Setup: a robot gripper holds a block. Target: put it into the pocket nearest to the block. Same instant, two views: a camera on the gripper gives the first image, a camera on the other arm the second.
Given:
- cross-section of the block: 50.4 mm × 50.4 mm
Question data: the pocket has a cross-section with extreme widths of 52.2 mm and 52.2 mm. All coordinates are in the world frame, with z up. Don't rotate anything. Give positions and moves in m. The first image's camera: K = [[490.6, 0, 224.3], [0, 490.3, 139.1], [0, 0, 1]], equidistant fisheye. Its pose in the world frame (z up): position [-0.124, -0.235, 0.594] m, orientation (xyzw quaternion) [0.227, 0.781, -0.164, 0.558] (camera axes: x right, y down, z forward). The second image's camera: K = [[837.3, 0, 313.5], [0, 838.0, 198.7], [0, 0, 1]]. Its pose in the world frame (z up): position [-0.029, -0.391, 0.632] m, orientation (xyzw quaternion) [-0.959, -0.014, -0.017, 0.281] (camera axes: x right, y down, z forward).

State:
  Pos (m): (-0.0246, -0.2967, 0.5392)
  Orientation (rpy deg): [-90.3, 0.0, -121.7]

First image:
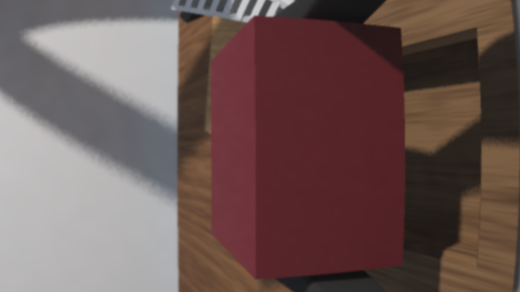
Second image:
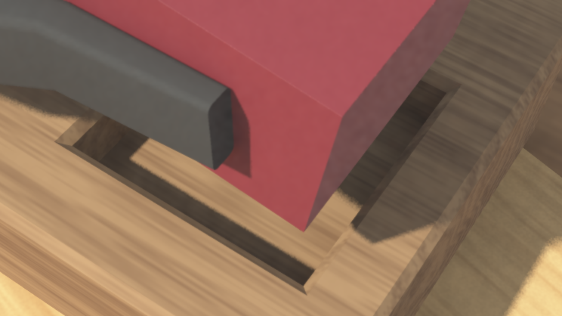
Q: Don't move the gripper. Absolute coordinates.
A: (-0.0246, -0.2967, 0.5392)

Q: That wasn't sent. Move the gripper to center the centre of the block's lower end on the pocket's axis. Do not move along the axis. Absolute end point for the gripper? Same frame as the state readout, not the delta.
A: (-0.0244, -0.2964, 0.5392)
